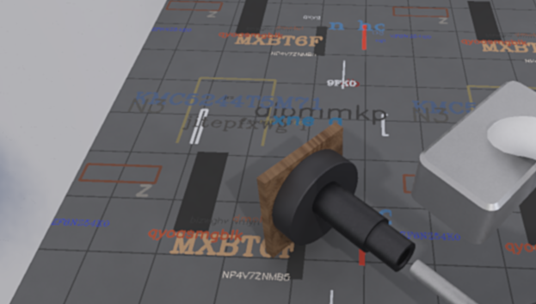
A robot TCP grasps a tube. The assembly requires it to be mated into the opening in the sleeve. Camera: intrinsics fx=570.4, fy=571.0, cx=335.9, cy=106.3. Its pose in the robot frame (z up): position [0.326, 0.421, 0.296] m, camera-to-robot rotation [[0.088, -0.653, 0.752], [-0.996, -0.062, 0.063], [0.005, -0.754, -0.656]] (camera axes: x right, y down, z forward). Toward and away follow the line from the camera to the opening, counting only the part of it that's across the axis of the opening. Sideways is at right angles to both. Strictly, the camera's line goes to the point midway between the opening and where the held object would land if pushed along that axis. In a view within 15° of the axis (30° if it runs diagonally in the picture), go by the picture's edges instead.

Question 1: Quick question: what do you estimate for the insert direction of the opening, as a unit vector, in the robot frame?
[0.62, 0.78, 0.00]
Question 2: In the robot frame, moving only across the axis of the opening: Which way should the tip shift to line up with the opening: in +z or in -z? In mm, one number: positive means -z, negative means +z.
-0.7
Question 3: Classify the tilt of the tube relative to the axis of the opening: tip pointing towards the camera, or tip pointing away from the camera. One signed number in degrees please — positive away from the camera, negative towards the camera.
0
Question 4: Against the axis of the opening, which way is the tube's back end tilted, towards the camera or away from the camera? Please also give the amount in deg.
0°
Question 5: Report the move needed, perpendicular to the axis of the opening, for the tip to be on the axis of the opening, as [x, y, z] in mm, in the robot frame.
[0.5, -0.4, 0.7]
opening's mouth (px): (405, 257)
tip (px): (414, 266)
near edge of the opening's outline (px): (402, 255)
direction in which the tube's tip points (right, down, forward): [-0.72, -0.46, 0.52]
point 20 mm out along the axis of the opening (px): (436, 281)
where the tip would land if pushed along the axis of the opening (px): (404, 259)
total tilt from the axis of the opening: 0°
